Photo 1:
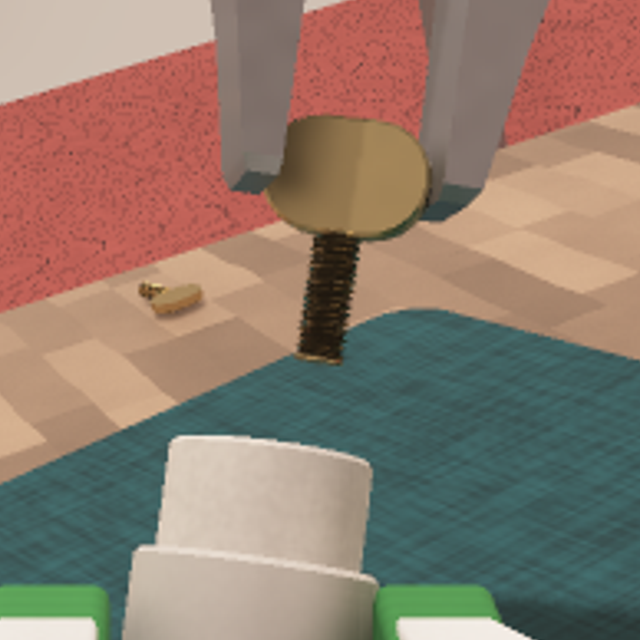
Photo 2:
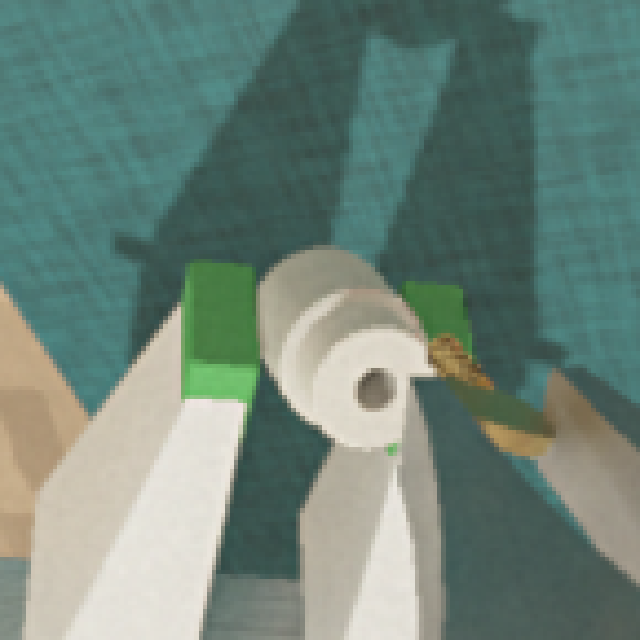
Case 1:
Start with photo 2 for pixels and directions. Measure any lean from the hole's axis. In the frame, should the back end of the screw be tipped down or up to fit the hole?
up
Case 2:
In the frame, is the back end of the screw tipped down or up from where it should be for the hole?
down
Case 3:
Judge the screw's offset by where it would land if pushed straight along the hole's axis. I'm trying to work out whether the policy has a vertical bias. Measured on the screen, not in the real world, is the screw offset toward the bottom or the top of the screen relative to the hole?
Top
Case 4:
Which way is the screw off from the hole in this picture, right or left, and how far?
Right, 3.7 mm
